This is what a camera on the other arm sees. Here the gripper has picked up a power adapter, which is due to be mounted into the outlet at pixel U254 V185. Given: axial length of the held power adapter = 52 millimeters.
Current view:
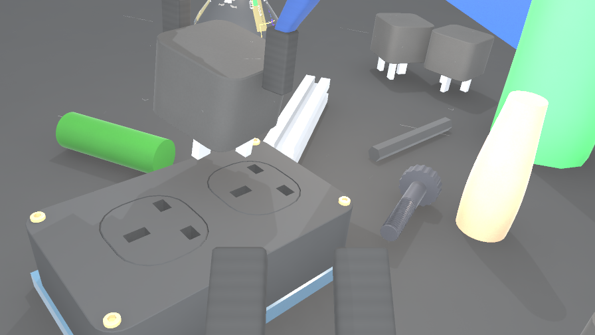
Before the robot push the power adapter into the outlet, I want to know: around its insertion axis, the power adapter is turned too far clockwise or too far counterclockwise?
Too far counterclockwise
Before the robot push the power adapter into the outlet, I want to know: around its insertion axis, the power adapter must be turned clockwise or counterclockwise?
Clockwise
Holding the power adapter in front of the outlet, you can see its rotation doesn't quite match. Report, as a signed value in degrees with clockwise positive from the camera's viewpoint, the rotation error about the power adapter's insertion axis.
-13 degrees
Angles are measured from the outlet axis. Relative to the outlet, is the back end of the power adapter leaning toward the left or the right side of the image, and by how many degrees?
Toward the right side, 7 degrees
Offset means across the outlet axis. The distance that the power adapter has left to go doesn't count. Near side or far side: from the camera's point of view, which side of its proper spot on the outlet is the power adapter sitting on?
Far side
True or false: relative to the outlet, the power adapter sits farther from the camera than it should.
True
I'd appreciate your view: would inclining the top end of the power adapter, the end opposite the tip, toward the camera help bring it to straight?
No
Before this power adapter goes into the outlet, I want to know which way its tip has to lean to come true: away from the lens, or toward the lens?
Toward the lens
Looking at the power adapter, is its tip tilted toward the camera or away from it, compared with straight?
away
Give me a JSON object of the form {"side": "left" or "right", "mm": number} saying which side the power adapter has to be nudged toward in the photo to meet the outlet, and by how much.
{"side": "right", "mm": 19.5}
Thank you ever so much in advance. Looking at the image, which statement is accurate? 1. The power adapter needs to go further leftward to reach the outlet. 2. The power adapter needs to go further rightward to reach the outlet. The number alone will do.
2
